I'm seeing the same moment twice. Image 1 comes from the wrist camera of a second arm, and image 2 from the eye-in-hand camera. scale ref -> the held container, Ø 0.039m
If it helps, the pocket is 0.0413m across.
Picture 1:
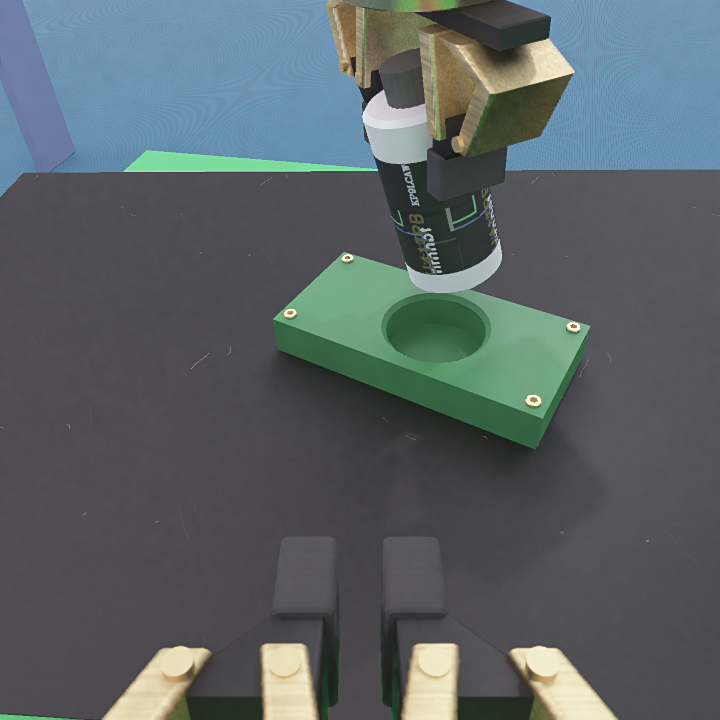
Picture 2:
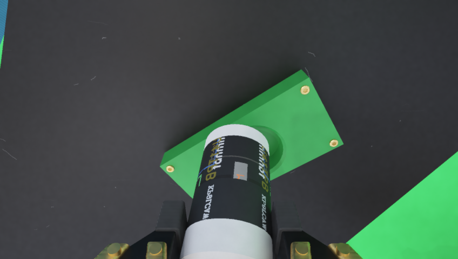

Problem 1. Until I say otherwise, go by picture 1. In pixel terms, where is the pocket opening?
[435, 325]
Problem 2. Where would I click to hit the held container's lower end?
[455, 266]
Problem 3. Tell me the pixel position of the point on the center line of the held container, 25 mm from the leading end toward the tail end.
[443, 216]
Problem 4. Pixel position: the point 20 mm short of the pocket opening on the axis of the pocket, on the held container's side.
[437, 286]
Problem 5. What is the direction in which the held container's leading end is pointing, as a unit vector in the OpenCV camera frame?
[0.28, 0.71, 0.65]
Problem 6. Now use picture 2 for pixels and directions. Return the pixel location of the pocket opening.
[254, 153]
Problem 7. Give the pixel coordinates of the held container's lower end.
[237, 145]
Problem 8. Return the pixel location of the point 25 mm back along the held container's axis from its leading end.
[234, 178]
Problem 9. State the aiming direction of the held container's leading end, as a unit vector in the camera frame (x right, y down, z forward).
[0.09, -0.68, 0.73]
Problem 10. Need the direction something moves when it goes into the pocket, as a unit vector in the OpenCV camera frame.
[-0.02, -0.50, 0.87]
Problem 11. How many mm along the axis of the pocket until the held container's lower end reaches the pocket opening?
16 mm
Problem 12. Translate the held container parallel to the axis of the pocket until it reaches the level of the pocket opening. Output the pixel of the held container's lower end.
[236, 133]
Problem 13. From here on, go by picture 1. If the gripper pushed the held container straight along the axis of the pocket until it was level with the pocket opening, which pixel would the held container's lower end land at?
[453, 296]
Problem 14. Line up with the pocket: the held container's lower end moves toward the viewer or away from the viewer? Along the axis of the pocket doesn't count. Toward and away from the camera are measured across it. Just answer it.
toward
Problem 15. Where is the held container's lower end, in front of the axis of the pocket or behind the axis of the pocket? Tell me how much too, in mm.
20 mm behind
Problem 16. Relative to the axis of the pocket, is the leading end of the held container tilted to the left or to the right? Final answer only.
right
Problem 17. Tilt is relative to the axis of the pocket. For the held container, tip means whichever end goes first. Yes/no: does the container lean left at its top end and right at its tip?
yes
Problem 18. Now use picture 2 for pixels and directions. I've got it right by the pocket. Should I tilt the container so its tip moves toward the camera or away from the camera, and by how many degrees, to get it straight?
Tip away from the camera, 12°
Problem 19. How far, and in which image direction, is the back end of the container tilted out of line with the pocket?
8° to the left
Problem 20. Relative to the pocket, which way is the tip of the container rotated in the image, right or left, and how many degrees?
Right, 8 degrees
